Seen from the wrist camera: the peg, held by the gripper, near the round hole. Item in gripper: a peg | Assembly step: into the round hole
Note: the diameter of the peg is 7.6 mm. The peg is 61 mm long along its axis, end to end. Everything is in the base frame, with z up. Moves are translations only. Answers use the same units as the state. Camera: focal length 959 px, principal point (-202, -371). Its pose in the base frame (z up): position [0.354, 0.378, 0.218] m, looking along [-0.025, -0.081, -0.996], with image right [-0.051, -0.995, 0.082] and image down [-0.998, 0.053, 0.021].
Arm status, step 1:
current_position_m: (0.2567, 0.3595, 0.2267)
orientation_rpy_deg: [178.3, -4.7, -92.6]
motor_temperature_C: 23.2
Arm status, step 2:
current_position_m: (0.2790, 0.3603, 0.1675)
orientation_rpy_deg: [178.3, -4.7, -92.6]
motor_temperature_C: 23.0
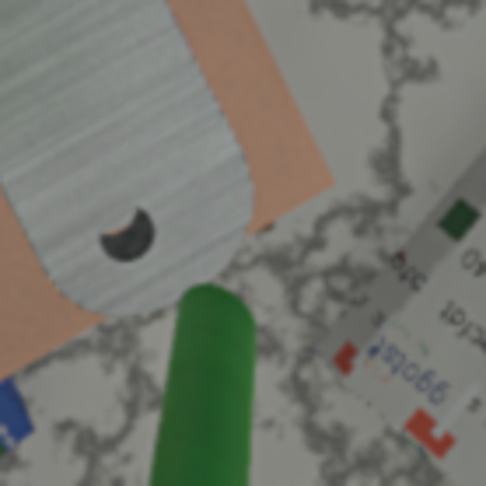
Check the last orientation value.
[178.3, -4.7, -92.6]
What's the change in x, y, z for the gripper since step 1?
(0.0223, 0.0008, -0.0592)
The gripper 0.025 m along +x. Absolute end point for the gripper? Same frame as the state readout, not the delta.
(0.3040, 0.3603, 0.1675)
